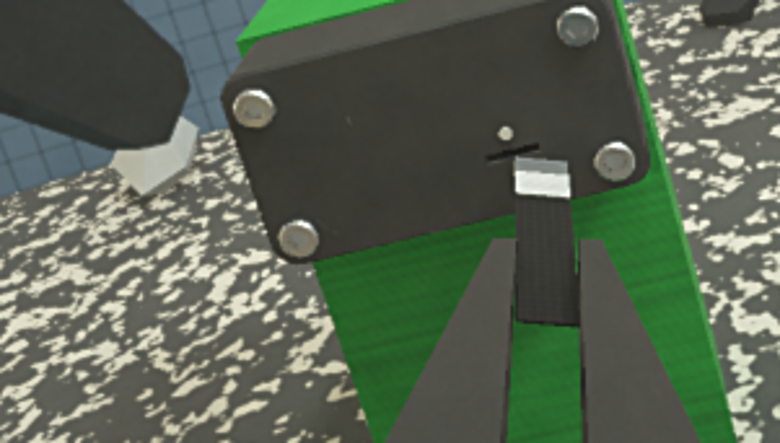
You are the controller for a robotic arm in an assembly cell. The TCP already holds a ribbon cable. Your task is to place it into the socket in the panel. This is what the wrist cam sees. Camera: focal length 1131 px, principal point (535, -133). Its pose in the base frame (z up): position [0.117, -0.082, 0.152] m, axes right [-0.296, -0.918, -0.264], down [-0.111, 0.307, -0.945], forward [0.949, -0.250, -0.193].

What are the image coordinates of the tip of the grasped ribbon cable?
(540, 161)
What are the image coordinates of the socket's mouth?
(512, 153)
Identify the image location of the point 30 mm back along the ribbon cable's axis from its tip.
(547, 281)
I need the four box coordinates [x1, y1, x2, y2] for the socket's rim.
[485, 144, 538, 163]
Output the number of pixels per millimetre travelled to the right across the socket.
6.4
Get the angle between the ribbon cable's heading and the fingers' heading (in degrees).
4 degrees
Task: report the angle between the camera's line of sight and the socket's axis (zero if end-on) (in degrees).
26 degrees
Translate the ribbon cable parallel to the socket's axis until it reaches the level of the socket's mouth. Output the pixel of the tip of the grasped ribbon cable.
(541, 150)
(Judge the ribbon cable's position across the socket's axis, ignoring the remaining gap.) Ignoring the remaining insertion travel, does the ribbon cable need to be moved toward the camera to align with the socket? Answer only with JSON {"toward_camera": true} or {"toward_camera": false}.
{"toward_camera": false}
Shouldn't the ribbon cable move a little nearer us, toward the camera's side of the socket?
No
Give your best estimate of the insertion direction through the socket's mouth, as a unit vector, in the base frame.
[0.95, -0.33, 0.00]
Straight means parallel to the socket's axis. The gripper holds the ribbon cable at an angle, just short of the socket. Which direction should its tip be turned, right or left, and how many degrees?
Right, 2 degrees
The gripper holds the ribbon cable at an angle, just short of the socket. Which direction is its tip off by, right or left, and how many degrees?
Left, 2 degrees
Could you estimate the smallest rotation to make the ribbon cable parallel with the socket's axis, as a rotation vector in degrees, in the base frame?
[1, 3, -1]
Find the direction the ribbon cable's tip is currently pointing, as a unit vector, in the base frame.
[0.95, -0.30, 0.06]
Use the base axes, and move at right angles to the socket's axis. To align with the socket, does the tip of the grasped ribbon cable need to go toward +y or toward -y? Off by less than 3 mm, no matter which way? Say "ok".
+y
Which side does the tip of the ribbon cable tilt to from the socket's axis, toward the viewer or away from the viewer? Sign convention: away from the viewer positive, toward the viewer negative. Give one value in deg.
-3
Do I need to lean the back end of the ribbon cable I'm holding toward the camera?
Yes.
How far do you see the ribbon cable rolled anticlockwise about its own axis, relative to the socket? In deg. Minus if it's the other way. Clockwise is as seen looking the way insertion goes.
-22
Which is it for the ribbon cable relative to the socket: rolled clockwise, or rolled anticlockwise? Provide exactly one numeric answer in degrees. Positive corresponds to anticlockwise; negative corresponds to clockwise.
-22
